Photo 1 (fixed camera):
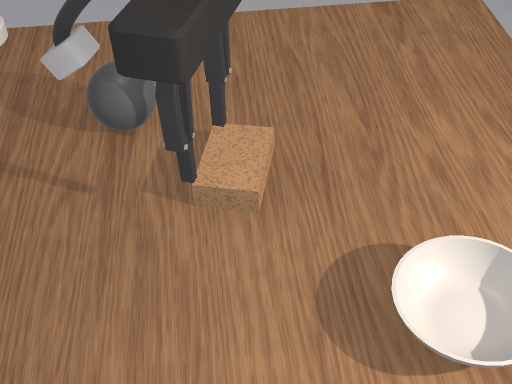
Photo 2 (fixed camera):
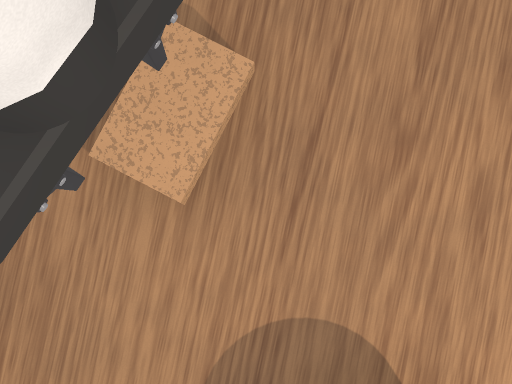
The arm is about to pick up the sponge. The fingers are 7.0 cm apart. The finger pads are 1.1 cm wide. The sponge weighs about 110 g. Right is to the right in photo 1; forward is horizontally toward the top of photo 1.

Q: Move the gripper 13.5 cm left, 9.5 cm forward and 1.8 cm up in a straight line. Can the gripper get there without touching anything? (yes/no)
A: no
